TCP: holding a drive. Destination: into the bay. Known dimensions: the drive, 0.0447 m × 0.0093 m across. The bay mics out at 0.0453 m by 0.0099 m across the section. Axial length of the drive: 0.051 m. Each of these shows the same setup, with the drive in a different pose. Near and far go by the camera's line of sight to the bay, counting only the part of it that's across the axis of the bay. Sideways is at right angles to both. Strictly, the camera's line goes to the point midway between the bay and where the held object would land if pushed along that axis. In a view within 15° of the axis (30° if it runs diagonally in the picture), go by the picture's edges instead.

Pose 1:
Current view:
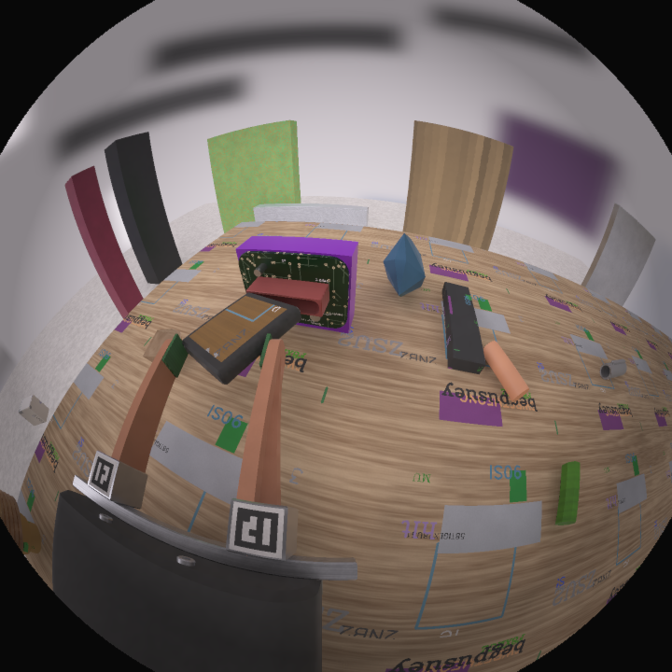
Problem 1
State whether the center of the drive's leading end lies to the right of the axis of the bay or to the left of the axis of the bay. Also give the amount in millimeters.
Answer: Left, 4.2 mm
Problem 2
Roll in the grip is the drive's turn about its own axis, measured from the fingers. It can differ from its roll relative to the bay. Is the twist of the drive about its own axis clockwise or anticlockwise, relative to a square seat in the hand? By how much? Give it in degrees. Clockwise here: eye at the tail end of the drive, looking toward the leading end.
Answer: Anticlockwise, 8°
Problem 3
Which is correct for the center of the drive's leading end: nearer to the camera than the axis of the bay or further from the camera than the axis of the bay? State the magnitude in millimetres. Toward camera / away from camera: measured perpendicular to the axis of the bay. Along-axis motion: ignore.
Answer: Nearer, 3.0 mm
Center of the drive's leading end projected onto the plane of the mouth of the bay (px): (278, 296)

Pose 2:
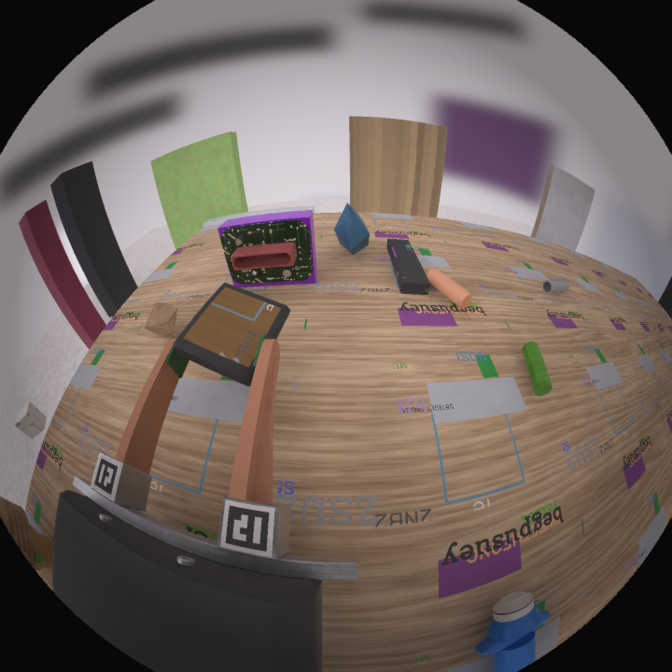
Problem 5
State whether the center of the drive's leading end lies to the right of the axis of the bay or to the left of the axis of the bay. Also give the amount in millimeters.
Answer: Right, 7.6 mm
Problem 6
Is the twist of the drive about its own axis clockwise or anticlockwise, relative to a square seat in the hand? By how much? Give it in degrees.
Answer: Clockwise, 19°
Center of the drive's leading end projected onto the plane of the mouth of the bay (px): (272, 260)

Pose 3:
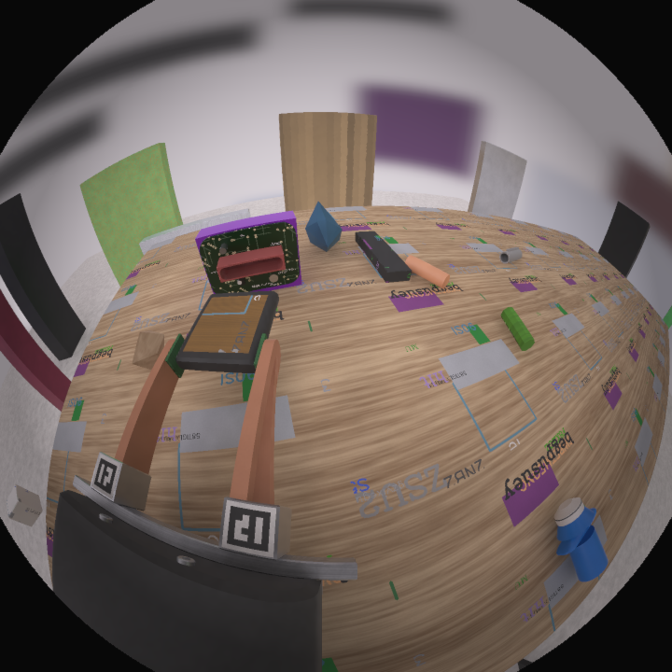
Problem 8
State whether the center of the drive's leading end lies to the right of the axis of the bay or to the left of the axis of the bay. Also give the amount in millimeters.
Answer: Left, 4.4 mm
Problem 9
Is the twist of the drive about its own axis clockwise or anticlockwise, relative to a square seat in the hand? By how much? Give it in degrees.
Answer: 0°
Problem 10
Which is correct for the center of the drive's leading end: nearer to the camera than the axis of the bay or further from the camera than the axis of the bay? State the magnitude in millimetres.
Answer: Further, 1.5 mm
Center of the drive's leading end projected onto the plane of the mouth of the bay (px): (244, 270)

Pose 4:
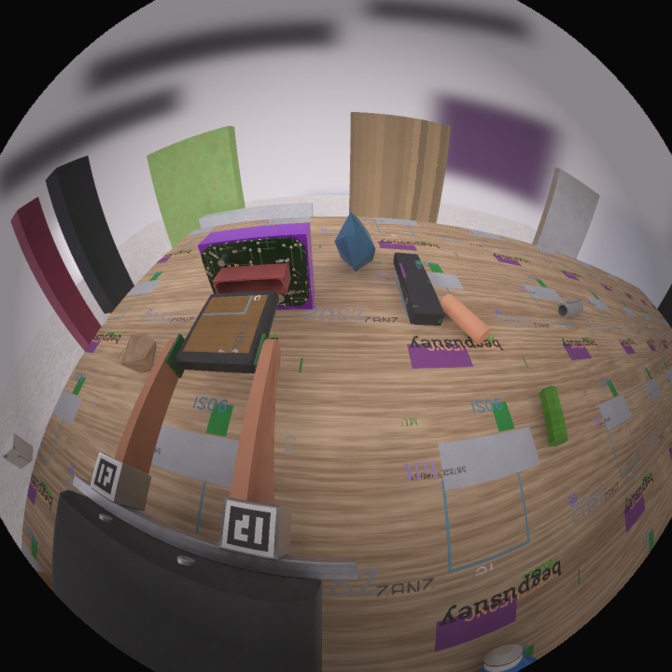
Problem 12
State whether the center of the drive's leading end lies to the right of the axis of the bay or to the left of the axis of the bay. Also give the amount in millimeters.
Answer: 0.0 mm
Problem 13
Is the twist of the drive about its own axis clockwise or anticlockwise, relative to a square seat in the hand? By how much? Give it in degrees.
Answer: 0°
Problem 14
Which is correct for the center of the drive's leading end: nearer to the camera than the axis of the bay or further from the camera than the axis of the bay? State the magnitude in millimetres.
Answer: 0.0 mm
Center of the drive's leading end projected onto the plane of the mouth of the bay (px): (248, 287)

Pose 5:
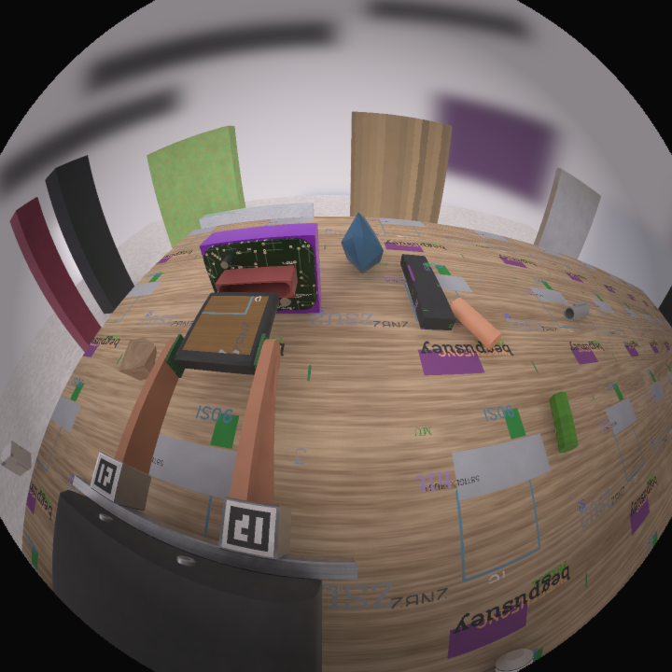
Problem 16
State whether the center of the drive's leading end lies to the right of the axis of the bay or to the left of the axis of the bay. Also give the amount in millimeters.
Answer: Left, 3.7 mm
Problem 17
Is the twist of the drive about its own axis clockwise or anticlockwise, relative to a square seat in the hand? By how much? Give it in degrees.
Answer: Clockwise, 3°
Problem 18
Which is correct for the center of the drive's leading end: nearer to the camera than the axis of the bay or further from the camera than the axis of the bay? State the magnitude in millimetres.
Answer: Further, 4.8 mm
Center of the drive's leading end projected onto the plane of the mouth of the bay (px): (244, 293)

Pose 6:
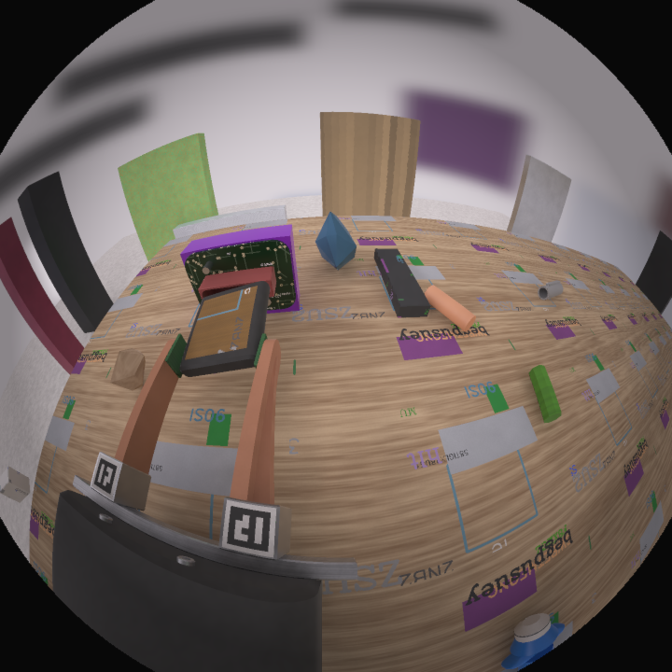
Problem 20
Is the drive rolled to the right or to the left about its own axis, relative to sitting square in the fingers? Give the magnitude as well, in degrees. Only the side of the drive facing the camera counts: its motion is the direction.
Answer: Left, 9°
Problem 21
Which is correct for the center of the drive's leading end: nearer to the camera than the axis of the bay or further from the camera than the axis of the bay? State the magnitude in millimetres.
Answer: Nearer, 4.1 mm
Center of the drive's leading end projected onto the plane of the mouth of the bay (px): (236, 287)

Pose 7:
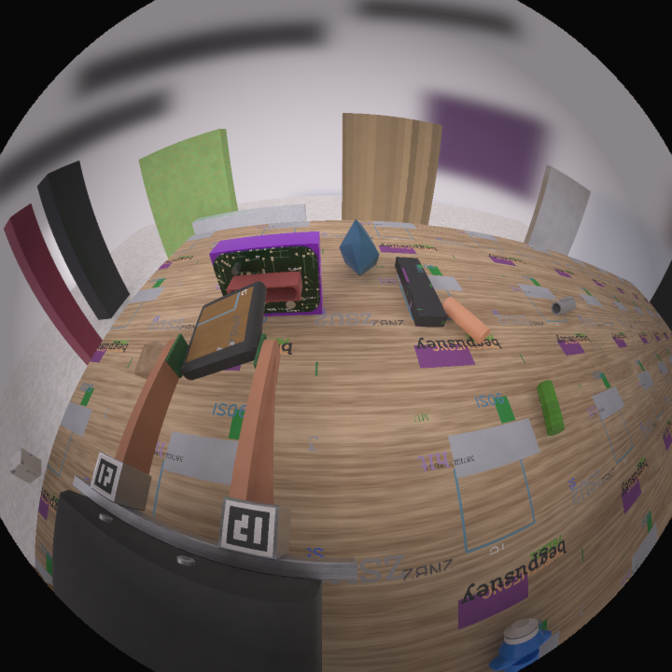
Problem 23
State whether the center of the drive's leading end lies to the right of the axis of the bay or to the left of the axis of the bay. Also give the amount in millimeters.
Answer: Left, 16.6 mm
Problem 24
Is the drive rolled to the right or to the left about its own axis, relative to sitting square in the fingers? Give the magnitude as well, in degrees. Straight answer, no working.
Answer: Left, 16°
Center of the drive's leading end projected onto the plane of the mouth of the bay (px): (238, 286)

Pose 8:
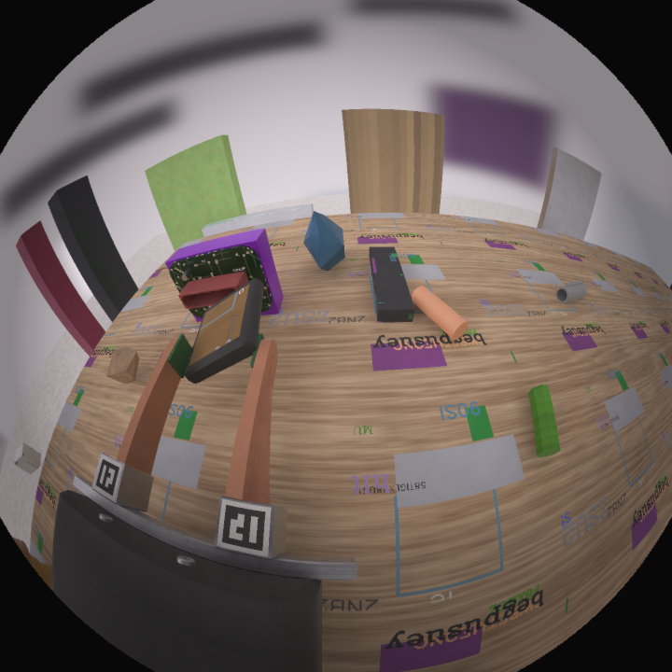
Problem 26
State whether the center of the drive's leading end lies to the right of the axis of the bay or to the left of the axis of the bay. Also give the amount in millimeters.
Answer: Right, 13.9 mm
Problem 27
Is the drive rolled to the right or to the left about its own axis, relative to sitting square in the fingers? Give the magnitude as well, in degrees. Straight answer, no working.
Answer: Left, 25°
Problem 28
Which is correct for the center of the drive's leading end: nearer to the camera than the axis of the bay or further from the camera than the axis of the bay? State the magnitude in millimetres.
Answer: Nearer, 15.7 mm
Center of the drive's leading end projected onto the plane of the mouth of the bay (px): (235, 293)
